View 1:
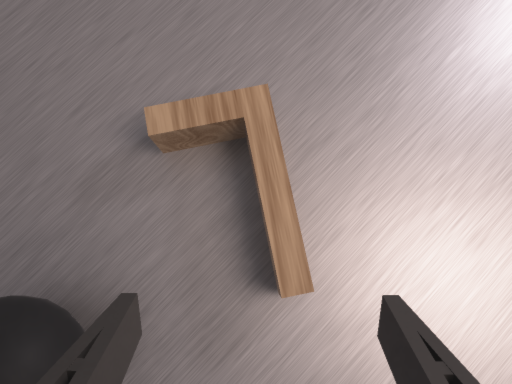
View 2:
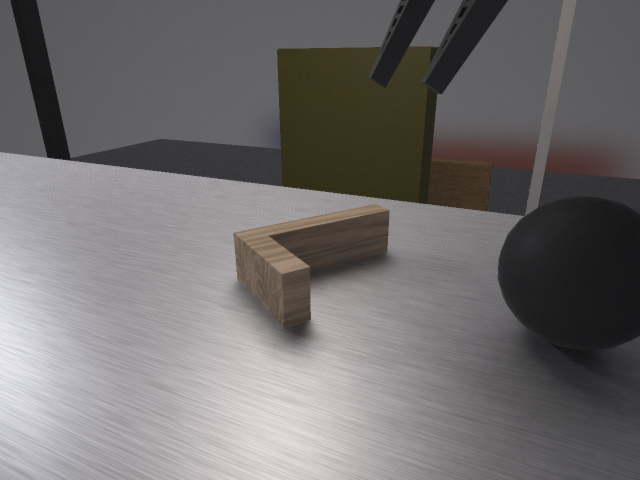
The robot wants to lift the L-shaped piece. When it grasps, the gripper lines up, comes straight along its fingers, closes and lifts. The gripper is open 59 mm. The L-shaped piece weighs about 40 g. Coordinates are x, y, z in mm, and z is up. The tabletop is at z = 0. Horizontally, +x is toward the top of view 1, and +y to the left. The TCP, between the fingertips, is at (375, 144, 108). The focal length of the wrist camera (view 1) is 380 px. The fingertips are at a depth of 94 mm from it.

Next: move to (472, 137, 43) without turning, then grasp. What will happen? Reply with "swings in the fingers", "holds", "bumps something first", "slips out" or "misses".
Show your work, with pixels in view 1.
Open fingertips: (209, 76) and (337, 76)
Their height above the table: 43 mm
Way in: clear.
Between the pads: nothing. They close 12 mm short of it.
Answer: misses

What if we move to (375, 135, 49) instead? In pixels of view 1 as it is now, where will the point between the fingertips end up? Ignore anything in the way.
(282, 296)

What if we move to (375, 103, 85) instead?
(392, 305)

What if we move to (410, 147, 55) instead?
(252, 206)

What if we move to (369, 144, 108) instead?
(259, 337)

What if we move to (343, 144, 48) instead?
(258, 379)

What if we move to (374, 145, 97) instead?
(256, 313)
